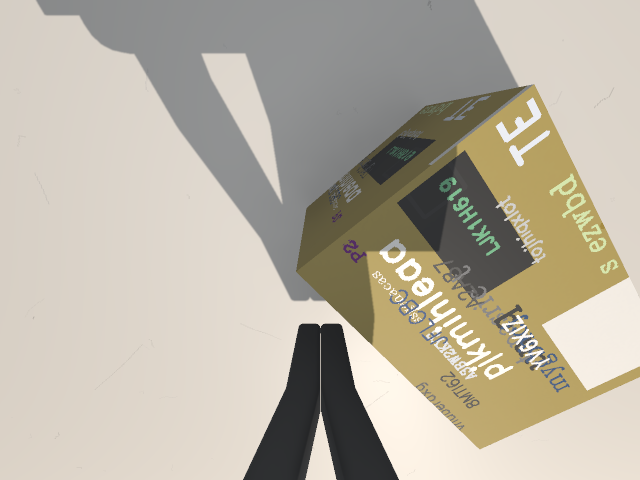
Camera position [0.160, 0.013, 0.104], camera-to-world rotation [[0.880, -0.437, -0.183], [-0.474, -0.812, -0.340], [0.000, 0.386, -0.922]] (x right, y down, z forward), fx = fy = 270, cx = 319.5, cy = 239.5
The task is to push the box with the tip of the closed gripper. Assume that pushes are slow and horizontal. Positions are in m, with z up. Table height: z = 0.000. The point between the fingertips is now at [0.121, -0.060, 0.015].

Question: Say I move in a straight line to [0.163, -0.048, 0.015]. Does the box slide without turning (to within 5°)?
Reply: Yes
